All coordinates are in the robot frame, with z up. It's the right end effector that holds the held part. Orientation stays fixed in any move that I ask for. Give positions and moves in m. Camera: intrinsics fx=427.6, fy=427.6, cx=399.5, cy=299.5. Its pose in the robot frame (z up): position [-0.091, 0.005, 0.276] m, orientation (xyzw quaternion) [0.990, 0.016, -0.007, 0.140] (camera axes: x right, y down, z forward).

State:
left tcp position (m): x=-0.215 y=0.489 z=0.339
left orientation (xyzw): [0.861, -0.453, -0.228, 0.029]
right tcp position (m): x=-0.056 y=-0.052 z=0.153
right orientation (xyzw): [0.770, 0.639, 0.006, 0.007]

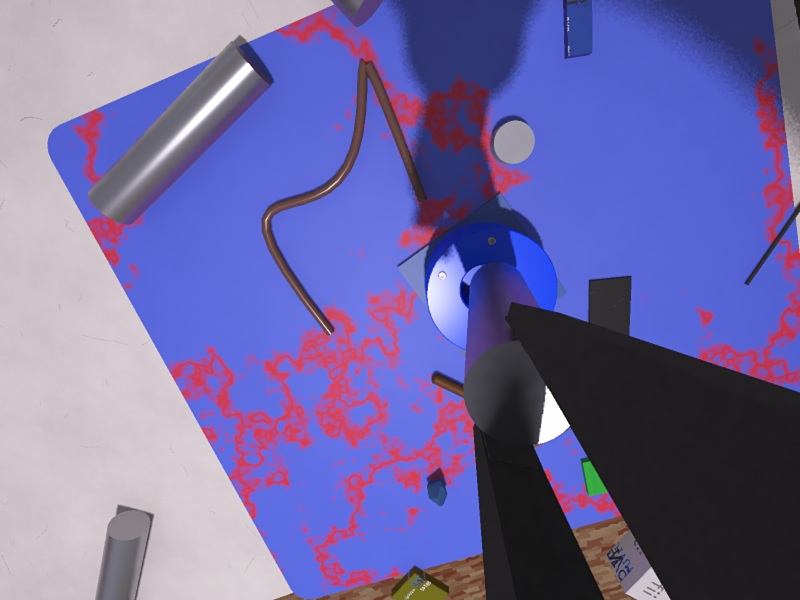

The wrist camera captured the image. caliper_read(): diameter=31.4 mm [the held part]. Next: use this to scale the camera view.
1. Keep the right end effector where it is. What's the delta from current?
x=0.000 y=0.000 z=0.000
